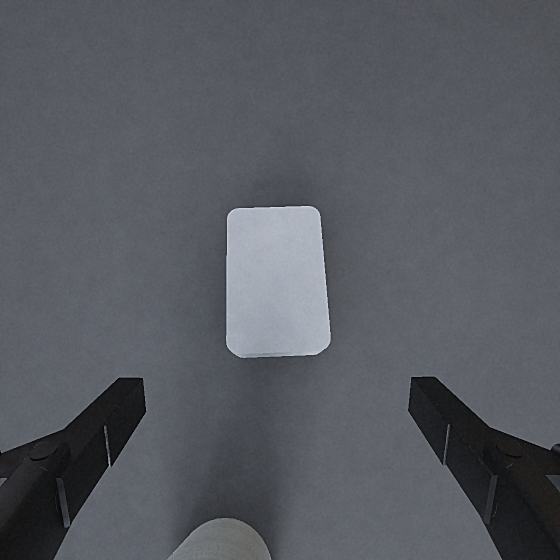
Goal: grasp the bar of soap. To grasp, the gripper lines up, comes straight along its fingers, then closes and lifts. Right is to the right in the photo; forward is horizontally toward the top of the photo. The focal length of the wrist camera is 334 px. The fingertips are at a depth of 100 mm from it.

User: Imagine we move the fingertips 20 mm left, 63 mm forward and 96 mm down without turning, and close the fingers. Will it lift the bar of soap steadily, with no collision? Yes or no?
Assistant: No

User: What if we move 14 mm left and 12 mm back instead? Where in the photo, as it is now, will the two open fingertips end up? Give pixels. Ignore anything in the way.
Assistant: (89, 440) and (365, 439)
